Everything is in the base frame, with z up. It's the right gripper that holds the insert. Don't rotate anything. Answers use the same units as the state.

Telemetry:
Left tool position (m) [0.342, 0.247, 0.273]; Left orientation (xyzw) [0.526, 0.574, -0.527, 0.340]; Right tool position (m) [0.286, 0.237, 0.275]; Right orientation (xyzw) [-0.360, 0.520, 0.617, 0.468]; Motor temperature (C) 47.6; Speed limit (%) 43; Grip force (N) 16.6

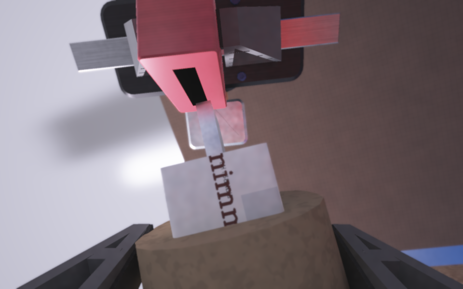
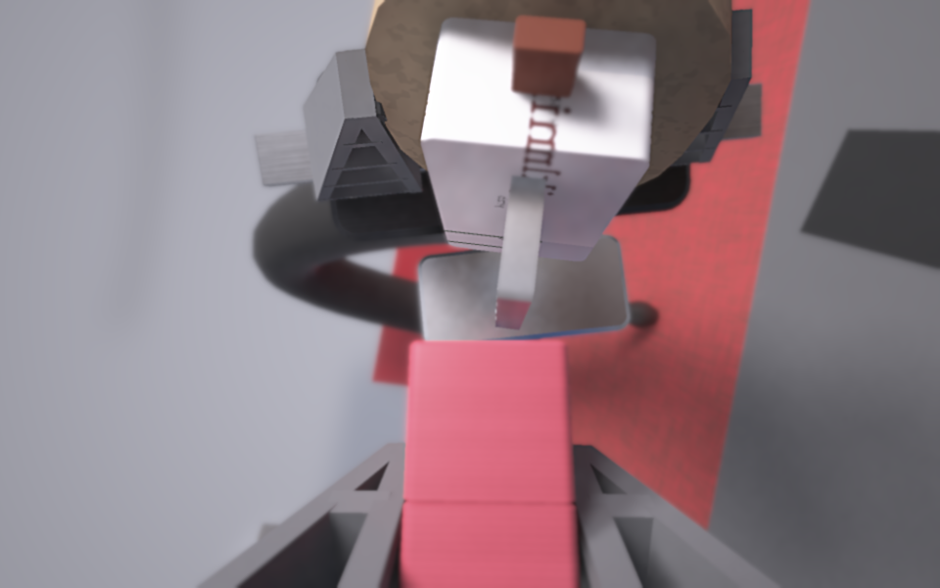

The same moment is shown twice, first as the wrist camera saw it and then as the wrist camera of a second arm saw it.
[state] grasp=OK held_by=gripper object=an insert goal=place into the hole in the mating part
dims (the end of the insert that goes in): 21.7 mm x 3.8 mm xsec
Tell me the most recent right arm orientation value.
[-0.360, 0.520, 0.617, 0.468]
